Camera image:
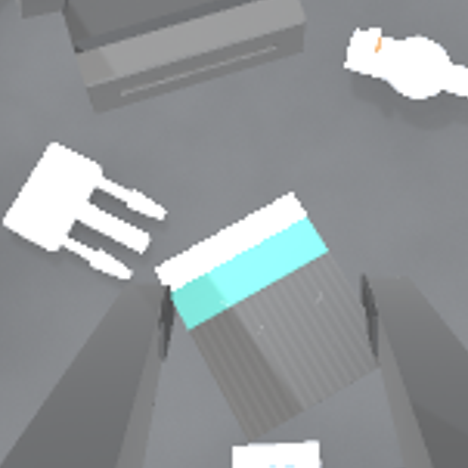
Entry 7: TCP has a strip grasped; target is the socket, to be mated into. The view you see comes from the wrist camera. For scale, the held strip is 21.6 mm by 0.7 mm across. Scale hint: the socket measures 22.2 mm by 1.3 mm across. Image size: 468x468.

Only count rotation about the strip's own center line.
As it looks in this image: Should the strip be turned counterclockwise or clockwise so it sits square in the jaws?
Clockwise
